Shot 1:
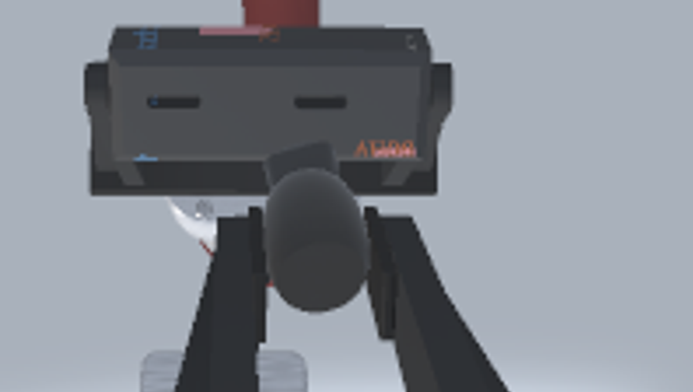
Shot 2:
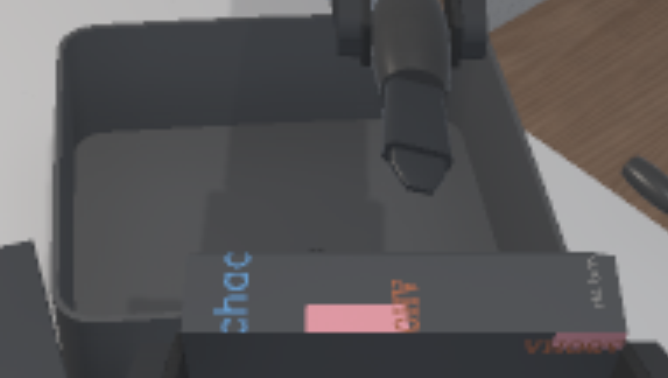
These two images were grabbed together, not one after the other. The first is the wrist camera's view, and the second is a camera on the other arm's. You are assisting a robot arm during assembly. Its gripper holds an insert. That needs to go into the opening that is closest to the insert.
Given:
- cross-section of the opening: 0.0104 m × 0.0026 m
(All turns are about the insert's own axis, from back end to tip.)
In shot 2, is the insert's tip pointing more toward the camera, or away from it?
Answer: Toward
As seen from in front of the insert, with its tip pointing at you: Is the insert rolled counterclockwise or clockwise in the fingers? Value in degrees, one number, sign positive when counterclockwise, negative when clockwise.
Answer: -16
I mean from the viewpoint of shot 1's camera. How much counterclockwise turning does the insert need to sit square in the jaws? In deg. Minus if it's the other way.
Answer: -16
